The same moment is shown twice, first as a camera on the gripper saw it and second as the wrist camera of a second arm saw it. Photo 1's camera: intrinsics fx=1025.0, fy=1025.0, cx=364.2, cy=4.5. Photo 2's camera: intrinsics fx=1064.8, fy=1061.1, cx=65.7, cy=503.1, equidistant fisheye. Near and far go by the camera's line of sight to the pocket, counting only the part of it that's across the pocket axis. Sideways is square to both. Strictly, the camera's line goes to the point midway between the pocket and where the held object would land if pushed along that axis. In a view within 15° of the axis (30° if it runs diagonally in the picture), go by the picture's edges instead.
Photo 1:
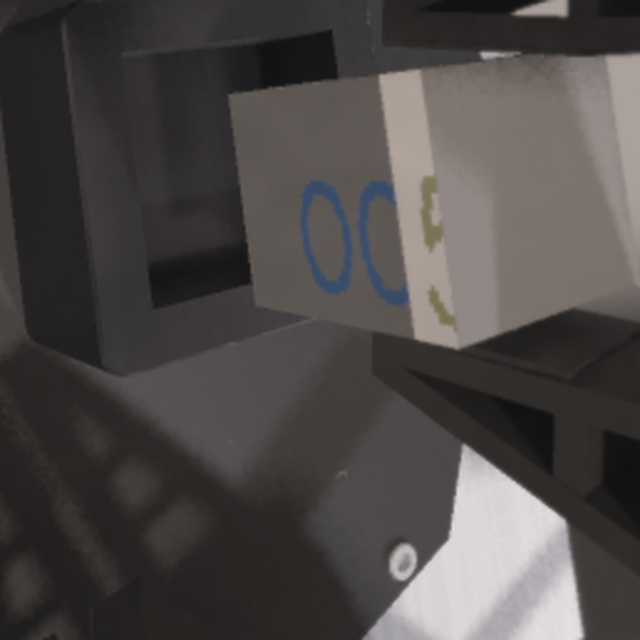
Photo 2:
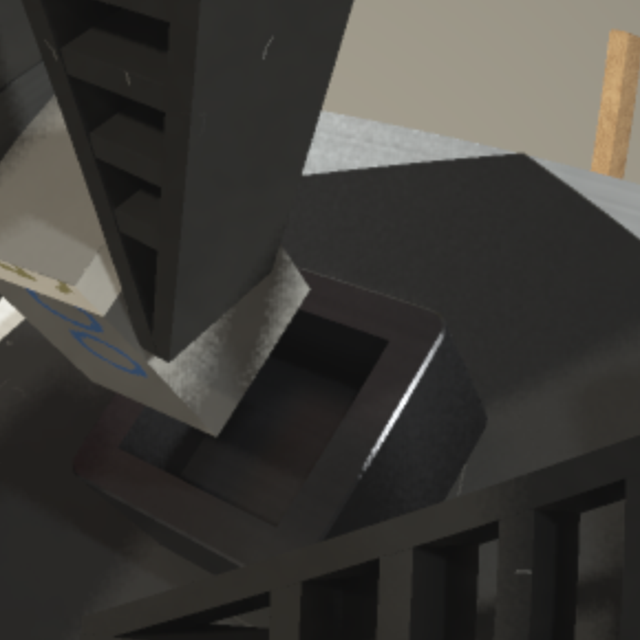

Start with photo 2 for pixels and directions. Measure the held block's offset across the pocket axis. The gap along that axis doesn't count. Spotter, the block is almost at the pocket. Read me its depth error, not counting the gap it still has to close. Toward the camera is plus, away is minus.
+2.4 mm
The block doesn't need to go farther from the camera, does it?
Yes, it does.
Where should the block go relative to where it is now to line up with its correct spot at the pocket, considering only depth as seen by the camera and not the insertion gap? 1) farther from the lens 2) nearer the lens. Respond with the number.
1
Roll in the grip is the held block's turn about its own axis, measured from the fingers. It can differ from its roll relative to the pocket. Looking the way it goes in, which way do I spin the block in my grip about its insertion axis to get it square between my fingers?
Clockwise
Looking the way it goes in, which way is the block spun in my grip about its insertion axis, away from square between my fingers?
Counterclockwise
